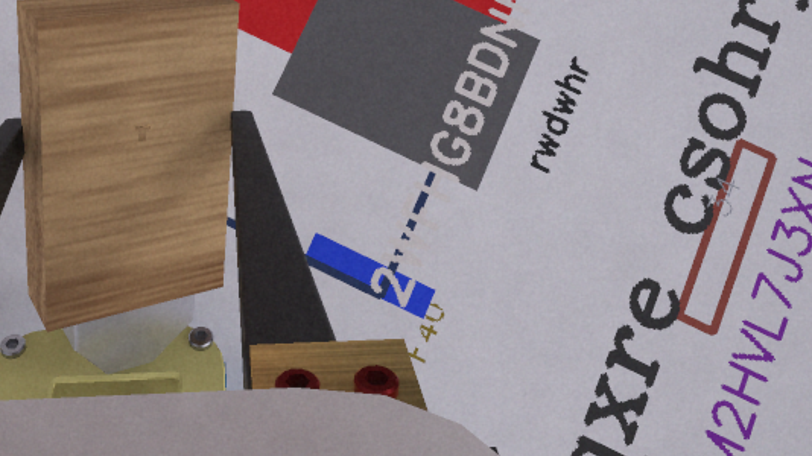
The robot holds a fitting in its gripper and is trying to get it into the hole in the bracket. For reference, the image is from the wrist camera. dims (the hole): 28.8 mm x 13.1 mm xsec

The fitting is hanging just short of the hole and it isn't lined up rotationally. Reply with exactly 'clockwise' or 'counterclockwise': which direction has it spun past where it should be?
counterclockwise
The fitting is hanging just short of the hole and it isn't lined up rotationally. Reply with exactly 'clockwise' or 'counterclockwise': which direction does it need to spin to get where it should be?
clockwise
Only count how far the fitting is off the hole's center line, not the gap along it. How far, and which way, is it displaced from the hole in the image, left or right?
4.2 mm right
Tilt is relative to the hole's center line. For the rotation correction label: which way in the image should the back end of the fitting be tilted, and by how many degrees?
Left, 8°
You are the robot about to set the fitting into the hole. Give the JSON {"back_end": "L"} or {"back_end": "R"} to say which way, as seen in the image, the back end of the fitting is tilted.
{"back_end": "R"}
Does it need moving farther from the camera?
No.
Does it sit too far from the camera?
Yes.
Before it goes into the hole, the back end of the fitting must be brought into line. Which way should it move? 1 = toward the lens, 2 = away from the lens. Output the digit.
1
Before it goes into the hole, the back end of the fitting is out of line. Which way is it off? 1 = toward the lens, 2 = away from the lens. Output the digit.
2
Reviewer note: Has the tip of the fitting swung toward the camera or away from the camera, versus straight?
The tip has swung 15° toward the camera.
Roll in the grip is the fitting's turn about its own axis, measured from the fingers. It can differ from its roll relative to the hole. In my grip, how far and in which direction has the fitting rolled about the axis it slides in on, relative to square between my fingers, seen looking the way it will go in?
26° counterclockwise
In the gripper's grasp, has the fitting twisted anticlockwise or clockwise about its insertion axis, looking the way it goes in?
Anticlockwise
